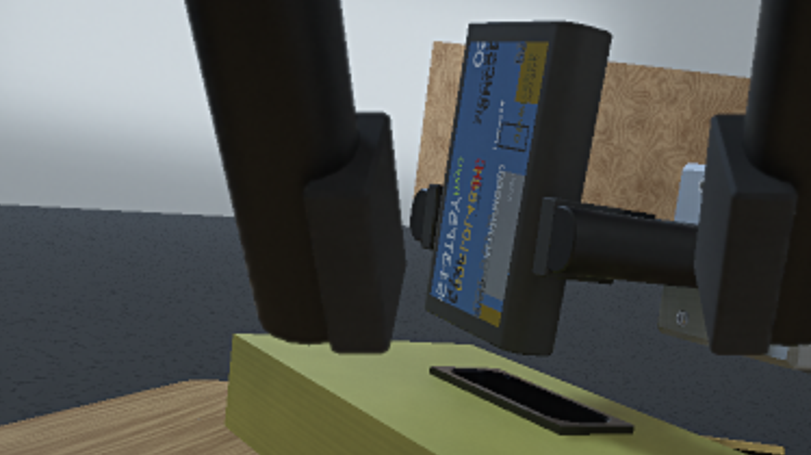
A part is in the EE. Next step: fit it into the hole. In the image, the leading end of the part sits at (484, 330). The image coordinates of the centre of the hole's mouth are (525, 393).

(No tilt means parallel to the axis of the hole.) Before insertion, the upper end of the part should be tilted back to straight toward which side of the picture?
Left

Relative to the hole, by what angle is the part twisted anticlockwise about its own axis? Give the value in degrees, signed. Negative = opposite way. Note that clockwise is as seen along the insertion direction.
-3

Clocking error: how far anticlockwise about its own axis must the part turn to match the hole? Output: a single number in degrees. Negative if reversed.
3

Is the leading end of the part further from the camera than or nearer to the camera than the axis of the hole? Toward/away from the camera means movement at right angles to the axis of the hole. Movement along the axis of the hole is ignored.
Further

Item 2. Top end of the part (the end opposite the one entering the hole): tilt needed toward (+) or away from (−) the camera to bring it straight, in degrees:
-2°

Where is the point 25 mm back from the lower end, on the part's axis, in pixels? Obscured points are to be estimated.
(500, 238)

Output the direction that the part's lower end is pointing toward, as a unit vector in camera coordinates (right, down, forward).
[-0.18, 0.96, 0.22]

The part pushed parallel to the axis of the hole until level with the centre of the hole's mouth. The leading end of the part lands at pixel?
(477, 374)
